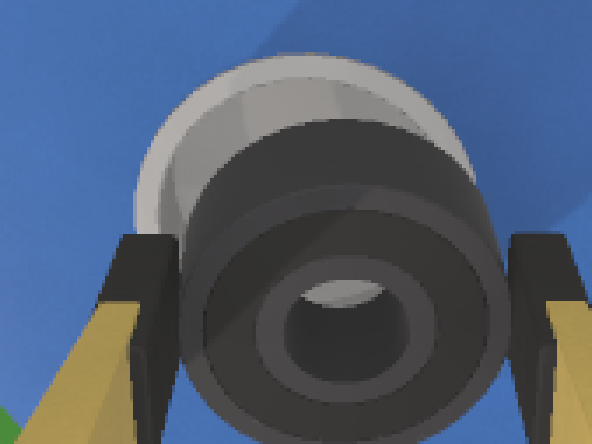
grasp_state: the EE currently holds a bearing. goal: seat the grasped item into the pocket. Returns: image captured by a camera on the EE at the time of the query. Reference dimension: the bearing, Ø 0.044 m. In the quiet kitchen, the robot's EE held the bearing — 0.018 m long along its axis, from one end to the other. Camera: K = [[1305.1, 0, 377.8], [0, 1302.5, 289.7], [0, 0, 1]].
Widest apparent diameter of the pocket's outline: 296 px
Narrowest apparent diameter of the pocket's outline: 270 px
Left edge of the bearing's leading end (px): (183, 257)
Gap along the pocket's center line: 11.7 mm
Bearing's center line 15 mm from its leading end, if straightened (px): (339, 306)
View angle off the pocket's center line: 23°
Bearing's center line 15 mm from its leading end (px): (345, 319)
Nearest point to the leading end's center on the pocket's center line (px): (305, 256)

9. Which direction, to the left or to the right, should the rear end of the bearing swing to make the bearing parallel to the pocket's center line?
Left

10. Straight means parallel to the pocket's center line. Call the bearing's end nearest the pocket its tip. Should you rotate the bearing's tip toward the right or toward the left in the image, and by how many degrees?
Toward the right, 3°

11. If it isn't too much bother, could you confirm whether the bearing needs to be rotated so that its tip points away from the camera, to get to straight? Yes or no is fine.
Yes

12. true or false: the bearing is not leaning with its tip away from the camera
true
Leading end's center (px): (340, 258)
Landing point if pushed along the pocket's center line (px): (340, 225)
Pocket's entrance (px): (307, 223)
